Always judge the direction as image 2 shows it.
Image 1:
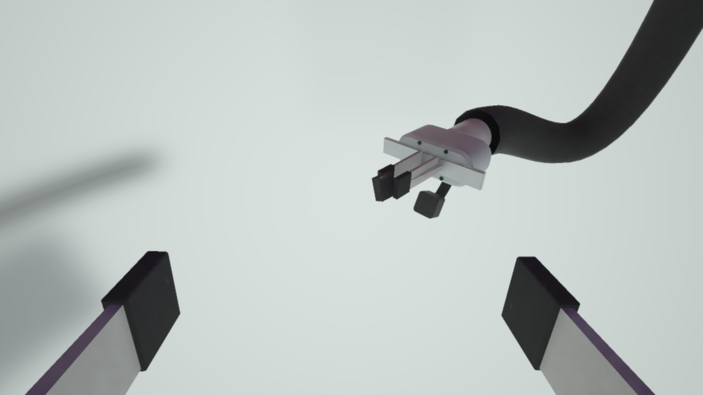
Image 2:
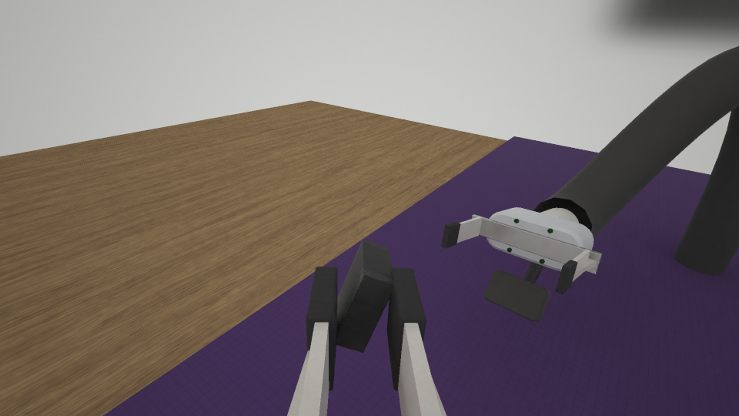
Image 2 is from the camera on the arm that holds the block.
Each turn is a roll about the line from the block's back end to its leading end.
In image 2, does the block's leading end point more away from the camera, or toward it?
away
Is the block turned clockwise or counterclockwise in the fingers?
clockwise
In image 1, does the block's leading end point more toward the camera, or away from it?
toward
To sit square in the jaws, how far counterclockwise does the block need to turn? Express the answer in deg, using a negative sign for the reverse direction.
20
